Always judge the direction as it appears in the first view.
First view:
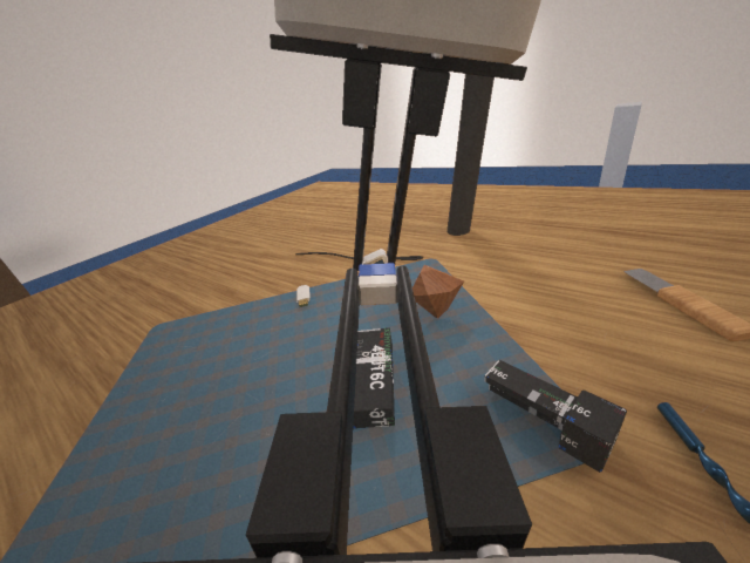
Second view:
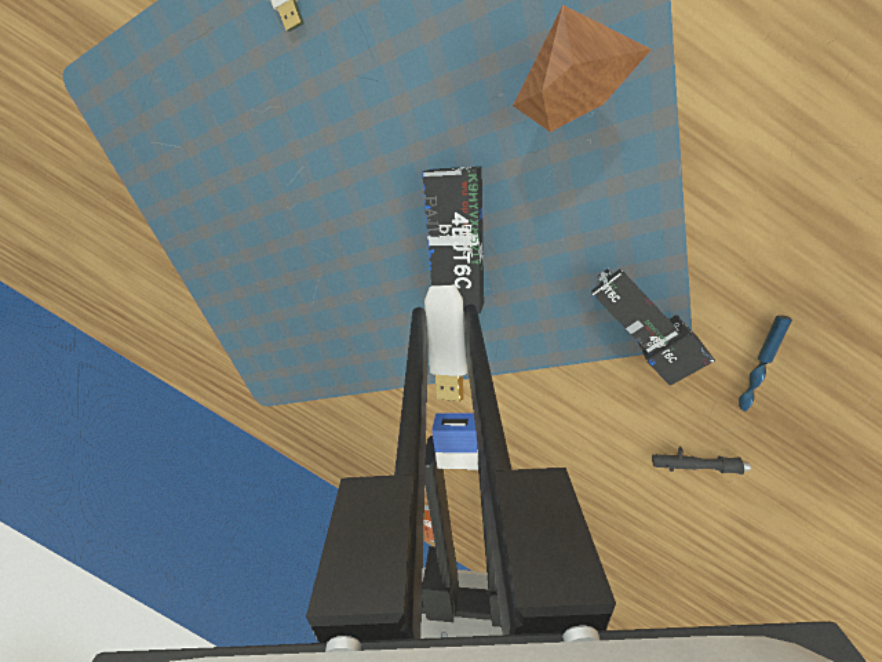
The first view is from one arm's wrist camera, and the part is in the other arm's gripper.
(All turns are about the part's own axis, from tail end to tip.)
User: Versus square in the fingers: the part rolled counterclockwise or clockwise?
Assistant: counterclockwise
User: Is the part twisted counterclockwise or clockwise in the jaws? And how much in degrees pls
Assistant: 31° counterclockwise
